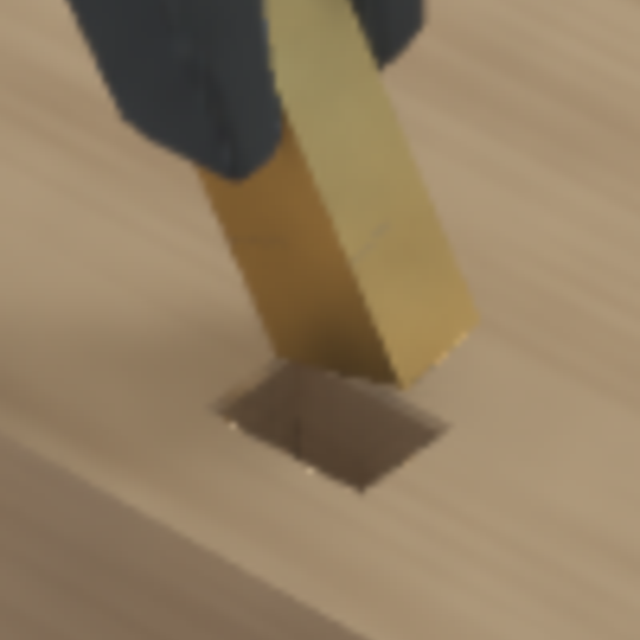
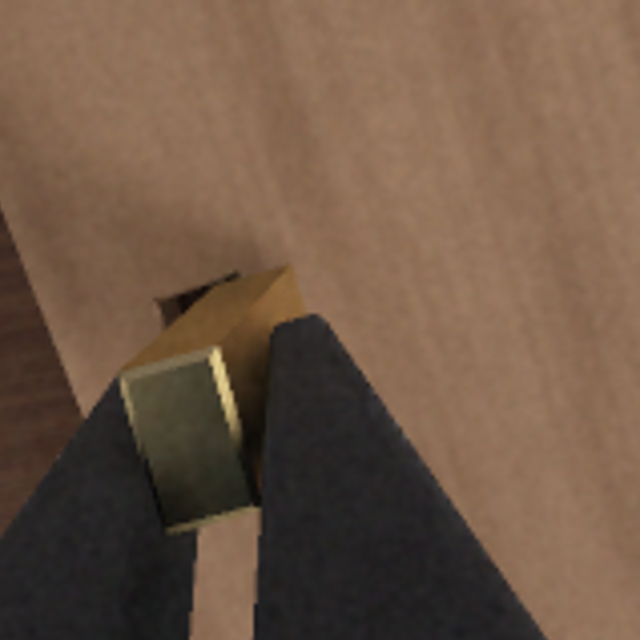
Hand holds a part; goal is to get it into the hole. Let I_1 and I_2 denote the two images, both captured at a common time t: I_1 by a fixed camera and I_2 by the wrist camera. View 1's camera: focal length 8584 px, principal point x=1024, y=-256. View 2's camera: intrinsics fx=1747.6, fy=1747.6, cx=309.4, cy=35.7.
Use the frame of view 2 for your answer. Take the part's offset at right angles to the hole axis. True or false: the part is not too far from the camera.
True
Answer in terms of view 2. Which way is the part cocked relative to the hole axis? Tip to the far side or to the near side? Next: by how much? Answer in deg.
far side, 16.8°
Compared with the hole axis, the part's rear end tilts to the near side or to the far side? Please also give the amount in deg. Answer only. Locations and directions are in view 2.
near side, 16.8°
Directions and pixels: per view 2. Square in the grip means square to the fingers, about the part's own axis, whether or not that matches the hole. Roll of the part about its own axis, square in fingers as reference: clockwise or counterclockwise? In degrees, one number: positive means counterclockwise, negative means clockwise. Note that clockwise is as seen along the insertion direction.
-0.4
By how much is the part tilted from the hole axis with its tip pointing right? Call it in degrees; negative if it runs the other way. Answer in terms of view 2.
10.3
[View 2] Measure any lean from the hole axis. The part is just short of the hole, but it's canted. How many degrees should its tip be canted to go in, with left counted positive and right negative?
+10.3°
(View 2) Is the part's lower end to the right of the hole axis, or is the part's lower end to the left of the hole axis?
right
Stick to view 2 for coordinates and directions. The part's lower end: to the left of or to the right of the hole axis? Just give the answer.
right
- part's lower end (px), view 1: x=381, y=346
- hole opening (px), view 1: x=328, y=417
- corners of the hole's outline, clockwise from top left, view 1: x=215, y=408, x=297, y=349, x=442, y=427, x=360, y=488
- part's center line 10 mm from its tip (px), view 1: x=303, y=162
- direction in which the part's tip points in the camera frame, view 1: [0.30, 0.82, 0.48]
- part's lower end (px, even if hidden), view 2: x=272, y=333
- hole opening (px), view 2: x=216, y=346
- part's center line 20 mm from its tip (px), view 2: x=223, y=398
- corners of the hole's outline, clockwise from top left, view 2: x=157, y=304, x=235, y=277, x=275, y=387, x=198, y=414
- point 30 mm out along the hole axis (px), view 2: x=261, y=603
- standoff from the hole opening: 2 mm
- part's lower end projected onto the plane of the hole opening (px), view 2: x=269, y=324
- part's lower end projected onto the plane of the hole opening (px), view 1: x=381, y=373
